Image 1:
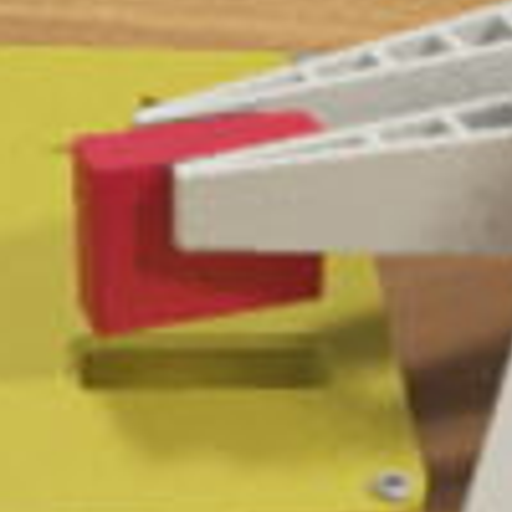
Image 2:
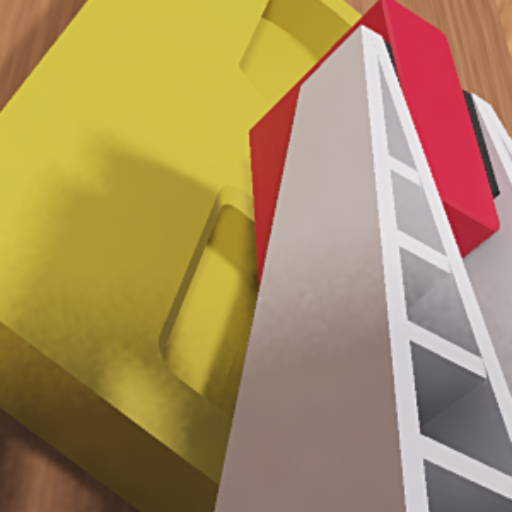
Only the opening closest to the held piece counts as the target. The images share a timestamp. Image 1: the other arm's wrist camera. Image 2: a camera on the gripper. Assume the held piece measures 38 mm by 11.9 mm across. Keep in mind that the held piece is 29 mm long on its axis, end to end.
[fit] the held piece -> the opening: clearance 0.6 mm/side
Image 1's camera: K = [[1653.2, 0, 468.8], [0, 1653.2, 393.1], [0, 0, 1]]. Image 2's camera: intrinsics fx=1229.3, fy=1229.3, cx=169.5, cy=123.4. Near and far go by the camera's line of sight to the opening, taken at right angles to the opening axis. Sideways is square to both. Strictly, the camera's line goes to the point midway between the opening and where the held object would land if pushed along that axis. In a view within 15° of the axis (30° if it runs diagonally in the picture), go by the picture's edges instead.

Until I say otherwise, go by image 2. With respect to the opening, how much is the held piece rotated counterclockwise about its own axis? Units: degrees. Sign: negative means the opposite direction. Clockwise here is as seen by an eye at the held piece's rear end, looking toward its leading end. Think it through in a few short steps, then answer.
Across its leading end, its midline runs from [255, 220] to [319, 255]
Matched to the opening, that would run from [255, 212] to [319, 263]
So it's rolled about 18° counterclockwise
=> +18

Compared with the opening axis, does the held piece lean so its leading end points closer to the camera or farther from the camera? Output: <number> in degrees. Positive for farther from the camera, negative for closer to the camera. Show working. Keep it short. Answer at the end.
If it were straight, the held piece would be seen about 58° from end-on
It's seen about 59° from end-on
Its rear end leans 59 - 58 = 1° farther from the camera, so its leading end points closer to the camera
=> -1

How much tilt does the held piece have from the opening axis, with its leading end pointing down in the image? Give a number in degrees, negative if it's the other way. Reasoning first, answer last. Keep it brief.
Leading end at [287, 238]
20 mm back along its center line: [389, 146]
If it were straight, that would be at [387, 145]
The difference has a component of 1.6 px down in the image
At about 8.08 px/mm, that's 1.6 / 8.08 = 0.2 mm
Its rear end leans asin(0.2 / 20) = 1° that way, so its leading end points up in the image
=> -1
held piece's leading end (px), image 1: [202, 301]
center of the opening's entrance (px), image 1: [202, 360]
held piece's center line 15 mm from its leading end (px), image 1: [203, 218]
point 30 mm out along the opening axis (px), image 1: [203, 198]
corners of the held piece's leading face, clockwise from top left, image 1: [77, 303], [297, 267], [324, 300], [98, 338]
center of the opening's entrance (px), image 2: [240, 293]
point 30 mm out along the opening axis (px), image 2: [384, 161]
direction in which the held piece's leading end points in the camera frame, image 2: [-0.58, 0.62, 0.52]
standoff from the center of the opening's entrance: 12.1 mm
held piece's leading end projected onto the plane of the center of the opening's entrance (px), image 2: [233, 288]
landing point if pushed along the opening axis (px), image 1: [202, 364]

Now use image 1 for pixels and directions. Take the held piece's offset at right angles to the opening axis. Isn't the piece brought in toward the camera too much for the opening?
Yes

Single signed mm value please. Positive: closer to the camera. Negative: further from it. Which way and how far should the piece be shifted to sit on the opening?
-1.2

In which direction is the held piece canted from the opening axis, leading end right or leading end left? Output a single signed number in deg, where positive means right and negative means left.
0
